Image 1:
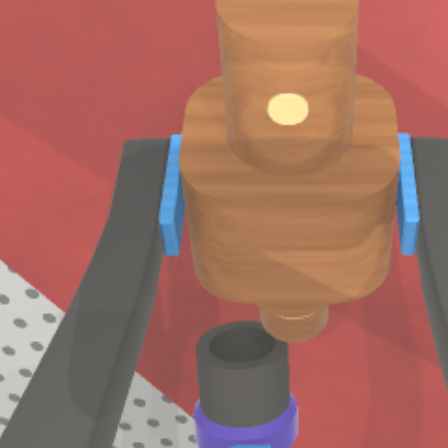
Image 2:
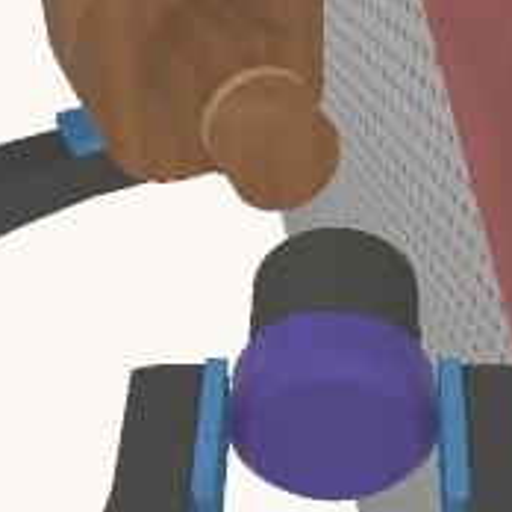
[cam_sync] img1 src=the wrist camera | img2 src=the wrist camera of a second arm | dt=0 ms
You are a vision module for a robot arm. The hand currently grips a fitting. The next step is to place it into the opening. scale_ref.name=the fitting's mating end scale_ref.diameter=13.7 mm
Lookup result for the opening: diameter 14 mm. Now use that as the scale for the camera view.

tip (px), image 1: (294, 315)
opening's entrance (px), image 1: (242, 344)
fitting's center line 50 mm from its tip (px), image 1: (290, 133)
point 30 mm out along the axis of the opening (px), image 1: (235, 212)
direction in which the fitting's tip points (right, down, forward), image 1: [-0.01, 0.71, 0.71]
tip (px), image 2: (289, 164)
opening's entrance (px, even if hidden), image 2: (335, 293)
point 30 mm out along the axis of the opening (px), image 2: (338, 145)
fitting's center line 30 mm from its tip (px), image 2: (198, 37)
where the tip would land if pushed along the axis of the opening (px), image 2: (286, 215)
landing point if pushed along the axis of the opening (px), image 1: (295, 356)

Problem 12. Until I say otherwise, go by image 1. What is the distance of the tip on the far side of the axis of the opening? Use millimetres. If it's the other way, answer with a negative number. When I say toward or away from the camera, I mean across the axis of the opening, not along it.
-6

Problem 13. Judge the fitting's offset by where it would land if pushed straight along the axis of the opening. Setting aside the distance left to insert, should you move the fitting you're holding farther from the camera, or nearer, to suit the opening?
Farther

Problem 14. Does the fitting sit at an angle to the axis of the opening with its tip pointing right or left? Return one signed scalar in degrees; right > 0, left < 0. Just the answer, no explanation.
1

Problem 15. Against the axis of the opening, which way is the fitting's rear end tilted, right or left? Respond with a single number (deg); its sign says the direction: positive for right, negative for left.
-1

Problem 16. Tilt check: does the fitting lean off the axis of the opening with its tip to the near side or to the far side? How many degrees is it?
far side, 25°

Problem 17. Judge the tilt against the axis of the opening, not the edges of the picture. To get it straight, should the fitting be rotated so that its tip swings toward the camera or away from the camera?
Toward the camera

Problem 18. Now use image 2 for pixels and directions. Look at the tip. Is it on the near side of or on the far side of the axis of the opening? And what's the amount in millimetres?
near side, 11 mm
